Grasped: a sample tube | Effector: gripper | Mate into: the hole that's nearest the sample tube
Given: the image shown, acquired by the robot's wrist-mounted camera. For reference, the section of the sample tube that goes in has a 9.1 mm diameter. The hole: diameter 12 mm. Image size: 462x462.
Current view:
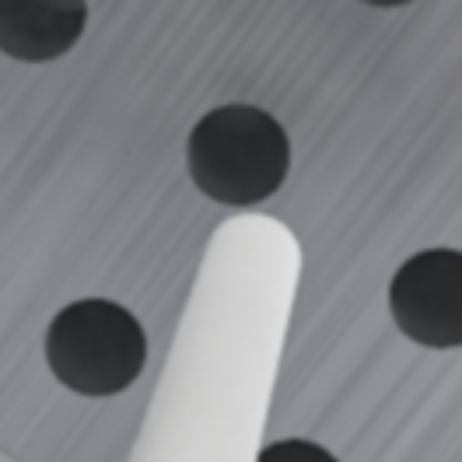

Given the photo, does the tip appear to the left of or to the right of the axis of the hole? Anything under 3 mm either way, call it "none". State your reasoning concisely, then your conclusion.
Tip at (254, 254), hole at (238, 155)
Gap along the axis ≈ 27.7 mm
Pushed straight in, it lands at (257, 178)
Its miss has a component of 20.8 px to the right
Scale that way ≈ 8.86 px/mm
Offset = 20.8 / 8.86 = 2.3 mm
Final answer: none
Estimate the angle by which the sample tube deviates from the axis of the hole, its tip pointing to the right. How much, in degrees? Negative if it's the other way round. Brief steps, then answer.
Tip at (254, 254)
30 mm back along its center line: (214, 387)
If it were straight, that would be at (249, 367)
The difference has a component of 33.5 px to the left
At about 12.06 px/mm, that's 33.5 / 12.06 = 2.8 mm
Its tail end leans asin(2.8 / 30) = 5° that way, so its tip points to the right
Final answer: 5
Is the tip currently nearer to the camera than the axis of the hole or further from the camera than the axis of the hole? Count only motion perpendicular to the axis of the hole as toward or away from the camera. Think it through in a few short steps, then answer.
Tip at (254, 254), hole at (238, 155)
Gap along the axis ≈ 27.7 mm
Pushed straight in, it lands at (257, 178)
Its miss has a component of 22.3 px further from the camera
Scale that way ≈ 8.59 px/mm
Offset = 22.3 / 8.59 = 2.6 mm
Final answer: Further
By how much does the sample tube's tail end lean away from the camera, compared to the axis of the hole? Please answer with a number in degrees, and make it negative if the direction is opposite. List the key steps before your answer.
If it were straight, the sample tube would be seen about 18° from end-on
It's seen about 22° from end-on
Its tail end leans 22 - 18 = 4° further from the camera, so its tip points nearer to the camera
Final answer: 4
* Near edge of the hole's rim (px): (241, 103)
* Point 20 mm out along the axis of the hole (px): (233, 205)
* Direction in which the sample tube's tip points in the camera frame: [0.17, -0.20, 0.97]
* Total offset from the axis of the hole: 3.5 mm
